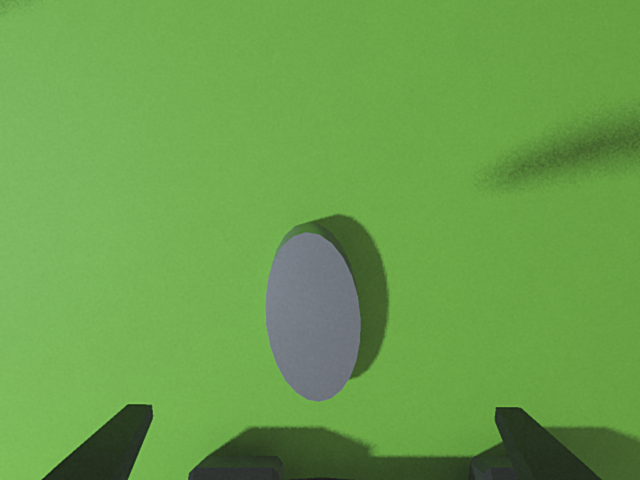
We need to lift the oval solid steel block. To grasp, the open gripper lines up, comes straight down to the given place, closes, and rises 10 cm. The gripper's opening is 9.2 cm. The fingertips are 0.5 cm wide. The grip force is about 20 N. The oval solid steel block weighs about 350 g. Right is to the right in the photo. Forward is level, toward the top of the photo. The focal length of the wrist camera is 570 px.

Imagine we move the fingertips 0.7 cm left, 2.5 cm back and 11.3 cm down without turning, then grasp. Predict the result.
It's held firmly, and lifts cleanly.
